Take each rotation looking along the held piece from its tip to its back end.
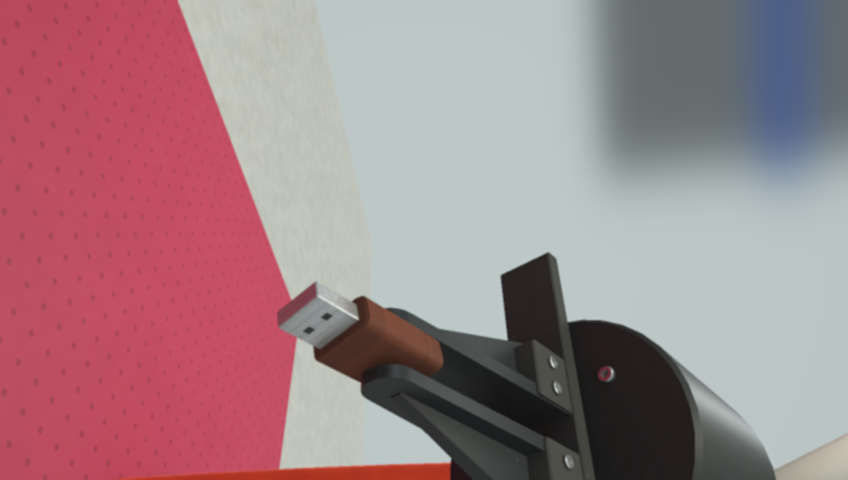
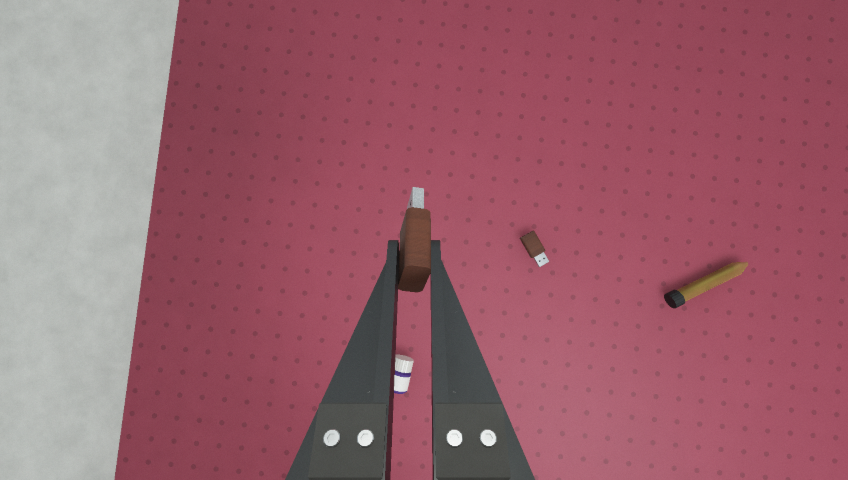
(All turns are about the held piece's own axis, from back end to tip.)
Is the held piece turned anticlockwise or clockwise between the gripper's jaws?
Anticlockwise
